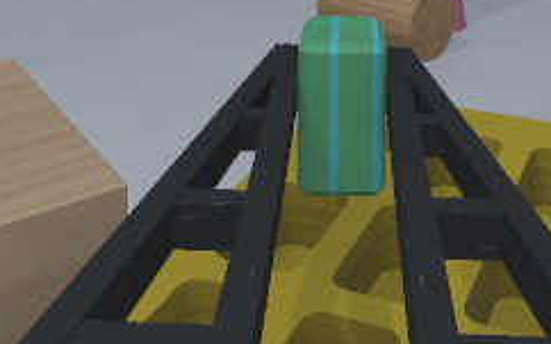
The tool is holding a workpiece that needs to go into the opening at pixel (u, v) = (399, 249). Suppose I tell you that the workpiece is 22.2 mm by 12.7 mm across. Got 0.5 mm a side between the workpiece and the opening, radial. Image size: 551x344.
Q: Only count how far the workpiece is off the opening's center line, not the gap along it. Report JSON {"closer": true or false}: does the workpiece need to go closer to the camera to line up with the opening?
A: {"closer": true}
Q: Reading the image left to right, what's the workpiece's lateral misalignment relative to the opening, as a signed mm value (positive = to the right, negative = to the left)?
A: -9 mm
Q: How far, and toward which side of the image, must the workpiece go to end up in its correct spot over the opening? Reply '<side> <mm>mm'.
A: right 9mm
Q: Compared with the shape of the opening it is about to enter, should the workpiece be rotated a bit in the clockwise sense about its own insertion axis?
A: Yes
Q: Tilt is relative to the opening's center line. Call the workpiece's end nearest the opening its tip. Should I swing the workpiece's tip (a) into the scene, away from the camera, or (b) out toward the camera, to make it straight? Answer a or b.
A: a
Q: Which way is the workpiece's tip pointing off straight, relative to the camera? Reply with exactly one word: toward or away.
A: toward
